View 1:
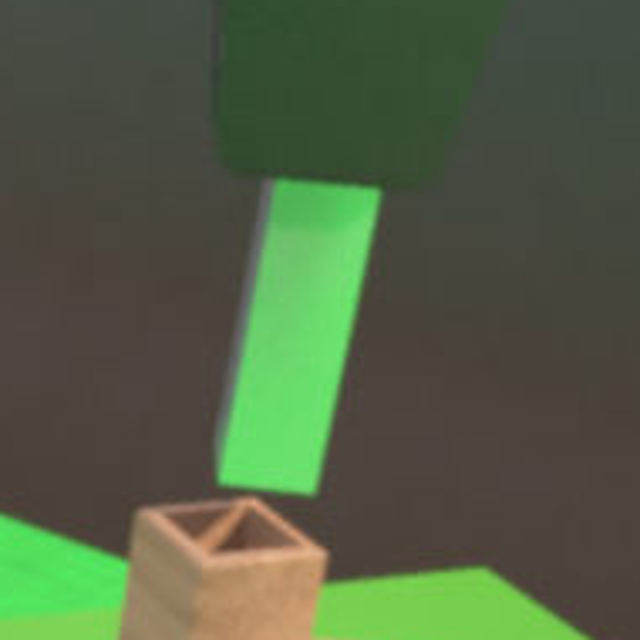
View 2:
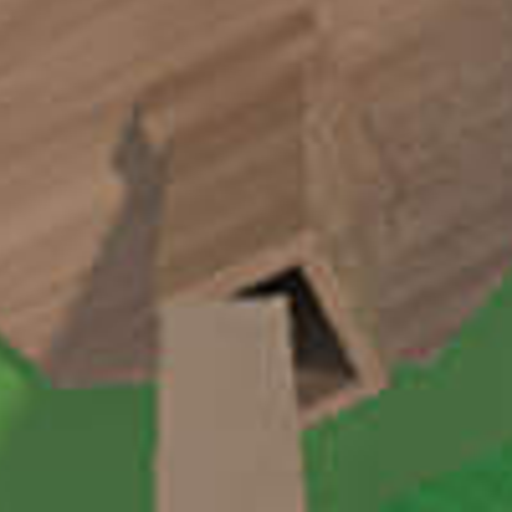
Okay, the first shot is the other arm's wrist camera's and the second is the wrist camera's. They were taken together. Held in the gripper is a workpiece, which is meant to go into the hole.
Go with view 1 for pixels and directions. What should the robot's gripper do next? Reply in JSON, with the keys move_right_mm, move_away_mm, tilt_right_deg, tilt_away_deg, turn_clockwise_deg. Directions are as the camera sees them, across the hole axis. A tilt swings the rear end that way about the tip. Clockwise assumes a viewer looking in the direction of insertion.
{"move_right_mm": -1.9, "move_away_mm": -3.0, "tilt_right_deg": -1, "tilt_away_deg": 3, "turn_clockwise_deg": -26}
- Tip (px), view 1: [263, 468]
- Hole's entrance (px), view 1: [230, 529]
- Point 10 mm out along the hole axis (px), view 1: [248, 419]
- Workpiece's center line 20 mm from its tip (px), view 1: [309, 242]
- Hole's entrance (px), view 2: [271, 351]
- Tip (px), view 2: [226, 362]
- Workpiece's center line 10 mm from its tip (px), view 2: [229, 466]
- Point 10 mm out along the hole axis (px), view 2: [270, 452]
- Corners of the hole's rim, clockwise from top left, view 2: [179, 321], [299, 260], [362, 381], [242, 441]
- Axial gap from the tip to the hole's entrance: 5 mm
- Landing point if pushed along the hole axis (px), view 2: [228, 318]
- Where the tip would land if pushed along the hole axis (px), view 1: [254, 519]
